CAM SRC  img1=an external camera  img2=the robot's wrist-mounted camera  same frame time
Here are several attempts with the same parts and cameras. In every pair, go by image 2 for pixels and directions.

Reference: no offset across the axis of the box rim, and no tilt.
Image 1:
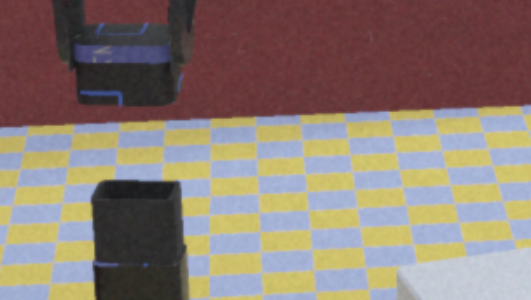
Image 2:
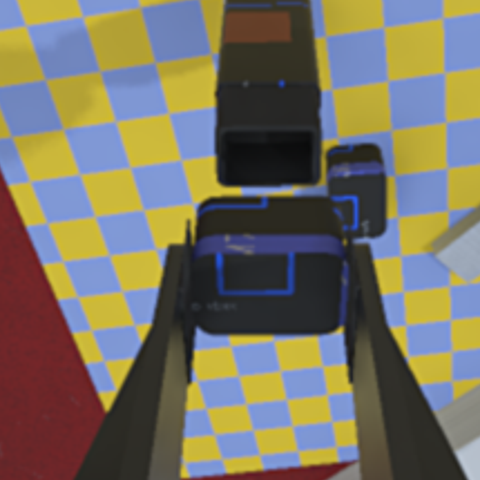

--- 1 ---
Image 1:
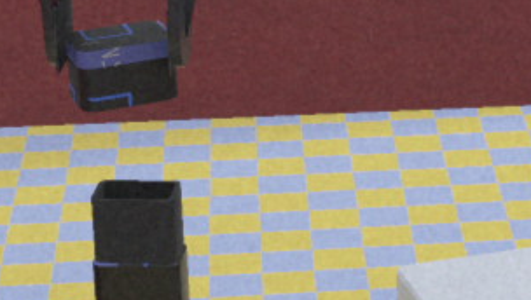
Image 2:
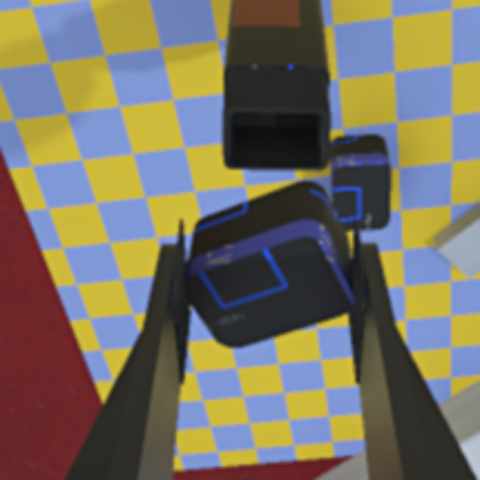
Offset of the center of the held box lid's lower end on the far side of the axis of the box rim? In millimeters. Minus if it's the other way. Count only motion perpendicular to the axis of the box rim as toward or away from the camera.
3.7

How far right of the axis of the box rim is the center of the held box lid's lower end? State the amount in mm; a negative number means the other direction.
-1.0

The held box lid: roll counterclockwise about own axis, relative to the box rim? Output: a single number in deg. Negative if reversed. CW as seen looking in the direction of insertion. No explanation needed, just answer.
26

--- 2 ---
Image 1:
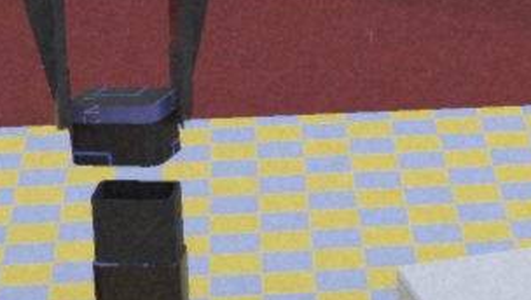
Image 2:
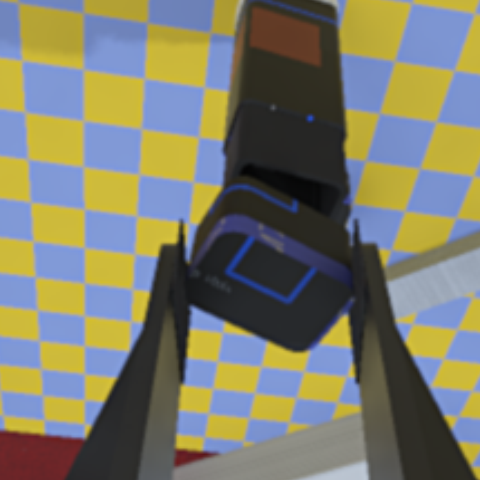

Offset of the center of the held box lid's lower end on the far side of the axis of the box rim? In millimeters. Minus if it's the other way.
0.5

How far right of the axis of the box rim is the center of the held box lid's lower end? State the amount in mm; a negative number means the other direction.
-1.9

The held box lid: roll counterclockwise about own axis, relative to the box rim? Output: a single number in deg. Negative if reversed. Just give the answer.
-12

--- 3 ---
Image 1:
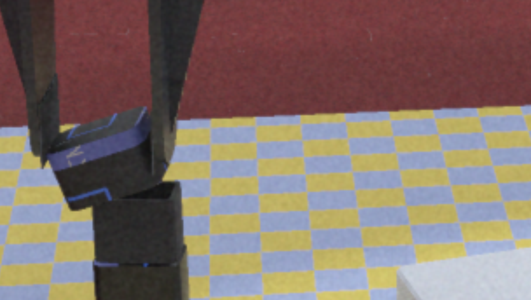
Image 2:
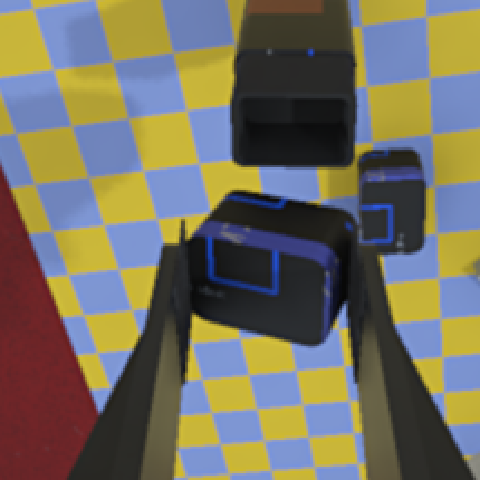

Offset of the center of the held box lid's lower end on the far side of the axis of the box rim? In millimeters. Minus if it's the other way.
18.5

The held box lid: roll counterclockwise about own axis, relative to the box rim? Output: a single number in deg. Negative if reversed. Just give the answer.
0

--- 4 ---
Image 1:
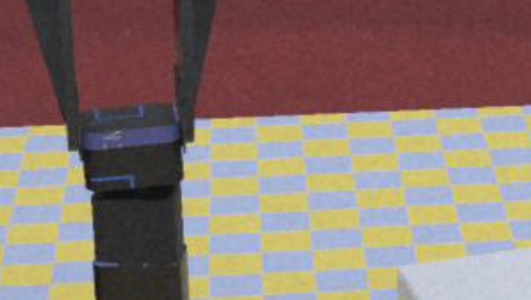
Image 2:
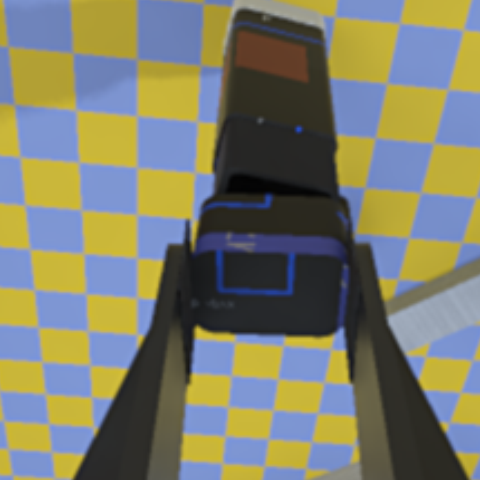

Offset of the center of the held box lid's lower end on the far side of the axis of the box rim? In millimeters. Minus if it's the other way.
2.4

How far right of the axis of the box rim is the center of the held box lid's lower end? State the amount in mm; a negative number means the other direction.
-0.5

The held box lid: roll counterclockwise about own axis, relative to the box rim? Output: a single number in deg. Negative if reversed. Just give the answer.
14
